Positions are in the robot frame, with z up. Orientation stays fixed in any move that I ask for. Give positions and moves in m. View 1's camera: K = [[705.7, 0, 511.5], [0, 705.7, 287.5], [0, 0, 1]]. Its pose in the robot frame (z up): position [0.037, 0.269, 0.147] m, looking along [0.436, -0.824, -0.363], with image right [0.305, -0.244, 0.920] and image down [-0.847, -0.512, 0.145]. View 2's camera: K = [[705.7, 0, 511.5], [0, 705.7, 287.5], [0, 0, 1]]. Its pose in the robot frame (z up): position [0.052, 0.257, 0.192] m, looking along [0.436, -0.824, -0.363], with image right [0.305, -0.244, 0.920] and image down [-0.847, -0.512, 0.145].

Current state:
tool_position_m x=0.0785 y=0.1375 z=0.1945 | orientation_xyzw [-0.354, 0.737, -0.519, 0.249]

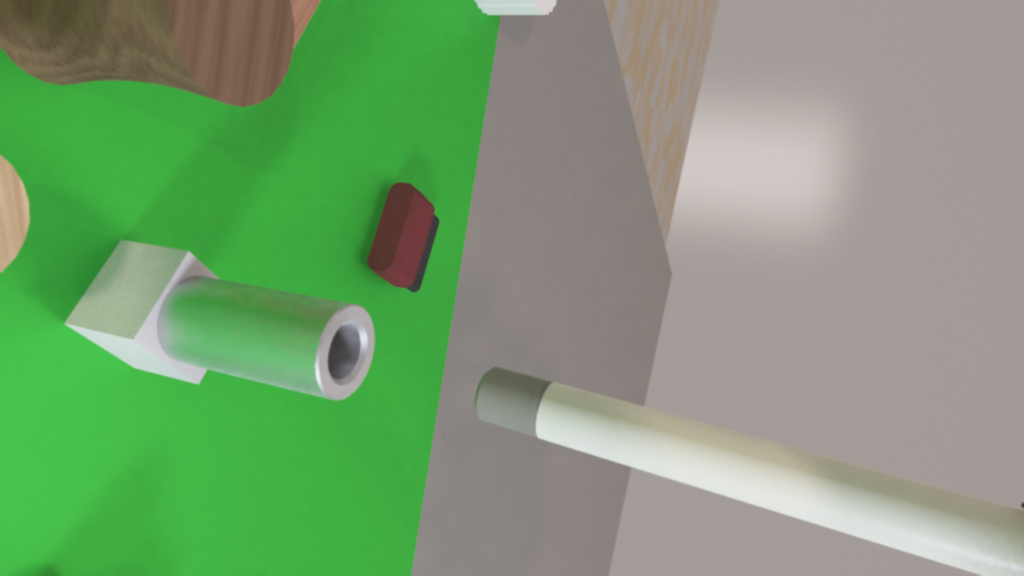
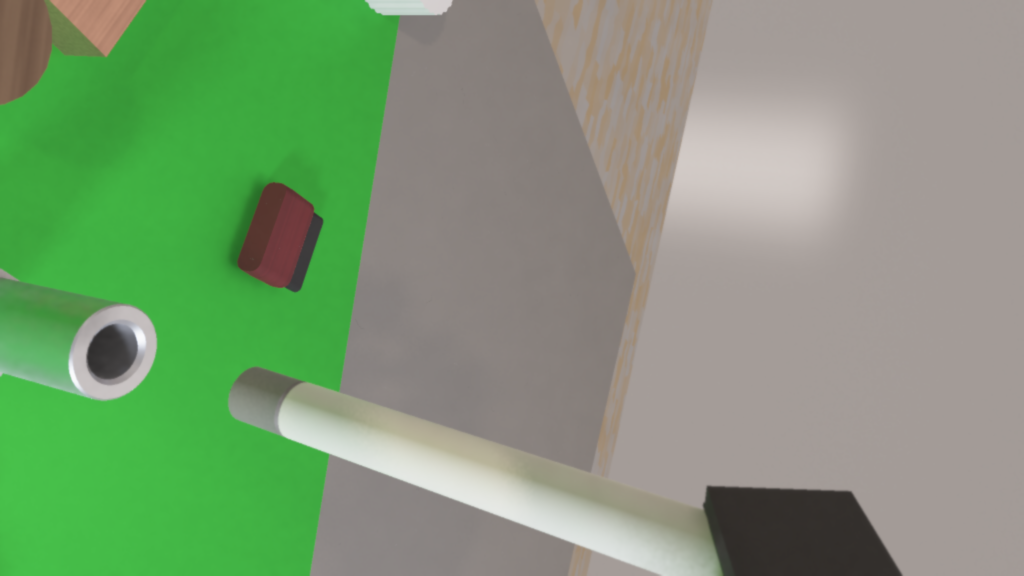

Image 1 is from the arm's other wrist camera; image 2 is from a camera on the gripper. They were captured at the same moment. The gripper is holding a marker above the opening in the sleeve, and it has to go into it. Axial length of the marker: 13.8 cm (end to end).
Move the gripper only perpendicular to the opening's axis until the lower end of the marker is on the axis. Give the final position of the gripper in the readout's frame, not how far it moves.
x=0.0783 y=0.1445 z=0.1945
